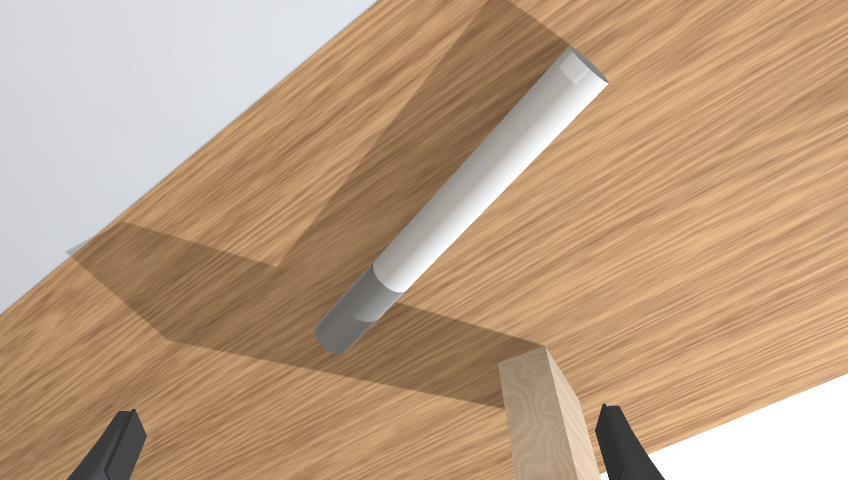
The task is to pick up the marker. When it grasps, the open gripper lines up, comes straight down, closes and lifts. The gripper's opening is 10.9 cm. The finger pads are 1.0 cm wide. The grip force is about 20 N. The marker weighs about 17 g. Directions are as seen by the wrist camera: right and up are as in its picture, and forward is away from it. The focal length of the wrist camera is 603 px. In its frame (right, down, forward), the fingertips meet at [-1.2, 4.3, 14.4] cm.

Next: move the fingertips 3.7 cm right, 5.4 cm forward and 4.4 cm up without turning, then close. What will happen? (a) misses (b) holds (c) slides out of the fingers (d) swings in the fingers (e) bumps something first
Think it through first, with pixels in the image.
Open fingertips: [331, 239] and [661, 237]
Their height above the table: 2.1 cm
Way in: clear.
Between the pads: nothing. They close 0.5 cm short of it.
Answer: a

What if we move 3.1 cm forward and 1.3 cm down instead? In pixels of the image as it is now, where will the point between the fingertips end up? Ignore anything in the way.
[380, 432]

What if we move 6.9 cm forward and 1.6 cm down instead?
[388, 406]
